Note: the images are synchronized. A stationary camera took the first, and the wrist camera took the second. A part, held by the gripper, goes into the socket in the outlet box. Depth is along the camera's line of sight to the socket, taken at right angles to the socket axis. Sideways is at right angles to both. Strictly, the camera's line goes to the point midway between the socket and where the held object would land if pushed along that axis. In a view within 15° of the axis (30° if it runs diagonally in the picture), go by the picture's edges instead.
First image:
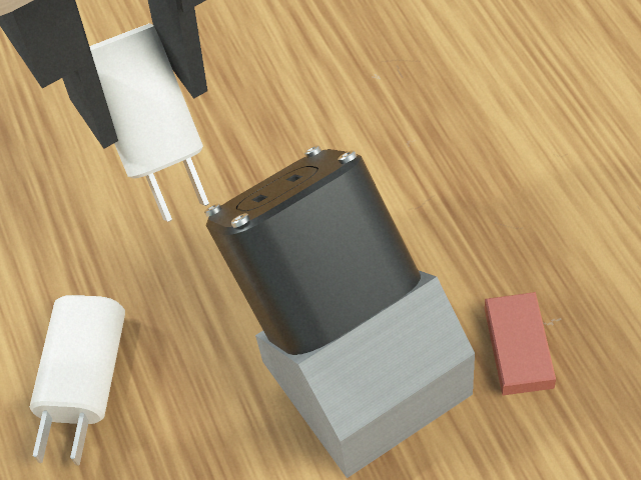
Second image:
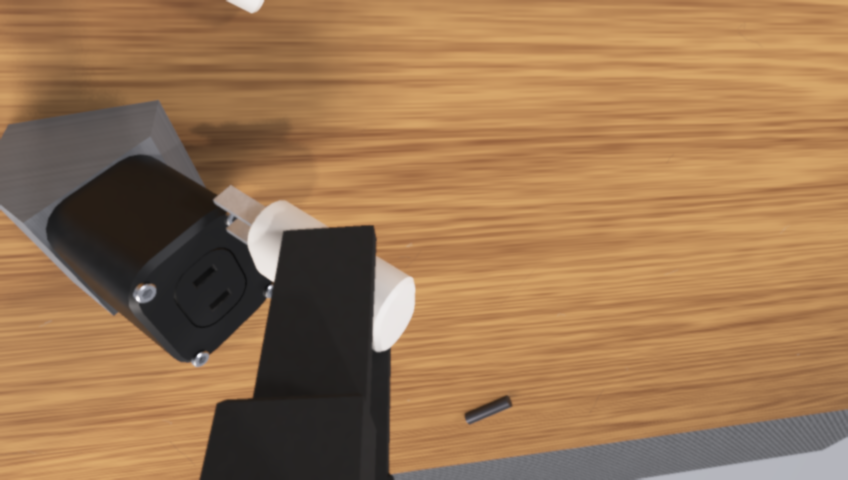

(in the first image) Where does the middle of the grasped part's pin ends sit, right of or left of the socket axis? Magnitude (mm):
left, 28 mm
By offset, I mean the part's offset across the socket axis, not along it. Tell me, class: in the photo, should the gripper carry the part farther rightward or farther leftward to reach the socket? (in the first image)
It should carry it farther rightward.
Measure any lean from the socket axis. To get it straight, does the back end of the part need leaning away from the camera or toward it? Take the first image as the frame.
Toward the camera
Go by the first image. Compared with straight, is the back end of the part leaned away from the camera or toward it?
Away from the camera
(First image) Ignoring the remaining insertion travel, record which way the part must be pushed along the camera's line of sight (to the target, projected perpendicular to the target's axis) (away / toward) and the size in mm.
Toward, 9 mm
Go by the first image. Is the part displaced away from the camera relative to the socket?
Yes
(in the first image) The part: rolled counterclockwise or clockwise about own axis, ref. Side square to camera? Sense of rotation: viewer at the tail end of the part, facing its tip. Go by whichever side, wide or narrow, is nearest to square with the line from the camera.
counterclockwise
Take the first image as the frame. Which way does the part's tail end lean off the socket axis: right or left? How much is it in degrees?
right, 6 deg
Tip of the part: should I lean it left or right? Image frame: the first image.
Right.
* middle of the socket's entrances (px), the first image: (277, 188)
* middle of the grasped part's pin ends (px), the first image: (186, 212)
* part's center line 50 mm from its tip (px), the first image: (125, 62)
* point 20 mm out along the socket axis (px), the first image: (247, 131)
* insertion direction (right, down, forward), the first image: [0.44, 0.85, 0.27]
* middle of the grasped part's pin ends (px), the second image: (228, 208)
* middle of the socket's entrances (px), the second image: (213, 288)
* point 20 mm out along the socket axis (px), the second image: (257, 320)
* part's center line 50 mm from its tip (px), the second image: (371, 300)
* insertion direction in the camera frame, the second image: [-0.80, -0.42, 0.42]
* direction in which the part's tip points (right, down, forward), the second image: [-0.82, -0.48, 0.31]
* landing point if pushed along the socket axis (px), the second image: (217, 201)
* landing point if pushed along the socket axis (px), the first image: (193, 225)
